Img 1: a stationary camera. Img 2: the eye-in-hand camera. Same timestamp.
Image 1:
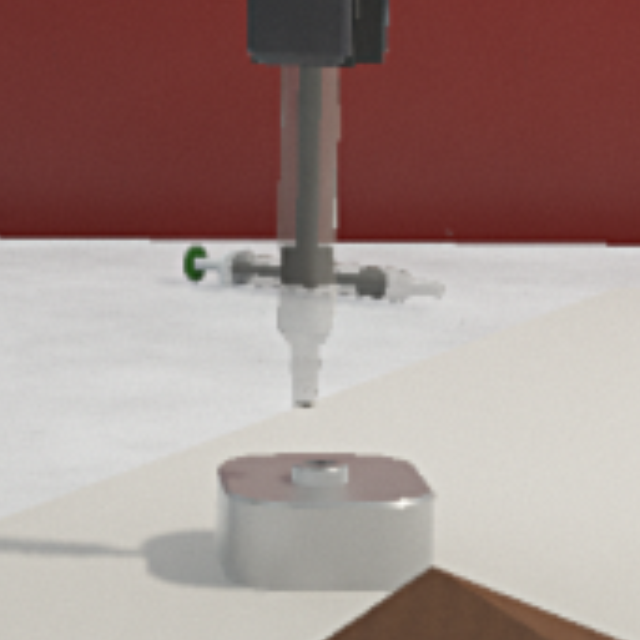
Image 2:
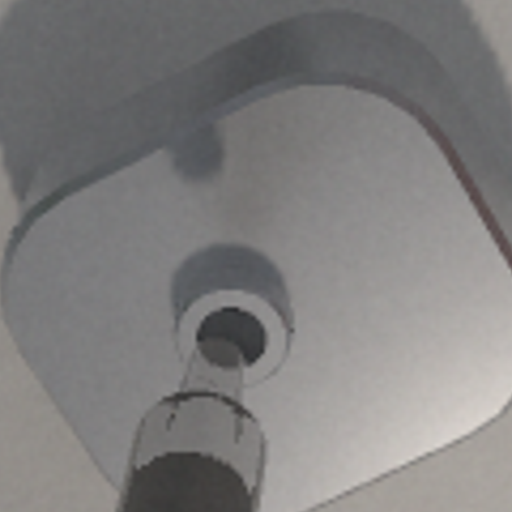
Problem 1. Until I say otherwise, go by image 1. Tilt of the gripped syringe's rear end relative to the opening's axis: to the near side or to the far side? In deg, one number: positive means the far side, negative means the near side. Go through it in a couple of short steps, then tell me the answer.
If it were straight, the gripped syringe would be seen about 79° from end-on
It's seen about 79° from end-on
Its rear end leans 79 - 79 = 0°
Answer: 0
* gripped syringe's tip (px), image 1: (304, 404)
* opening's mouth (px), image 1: (320, 463)
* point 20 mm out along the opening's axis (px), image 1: (322, 344)
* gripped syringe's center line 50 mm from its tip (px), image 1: (309, 99)
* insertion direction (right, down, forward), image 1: [-0.03, 0.97, 0.25]
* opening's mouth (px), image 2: (231, 338)
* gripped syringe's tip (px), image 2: (217, 362)
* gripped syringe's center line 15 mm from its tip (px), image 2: (196, 465)
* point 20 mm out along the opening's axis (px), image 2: (207, 468)
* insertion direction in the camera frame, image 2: [0.00, -0.38, 0.92]
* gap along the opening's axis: 9.6 mm
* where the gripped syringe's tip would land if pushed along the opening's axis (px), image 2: (228, 305)
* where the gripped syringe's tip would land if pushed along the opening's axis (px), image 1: (303, 461)
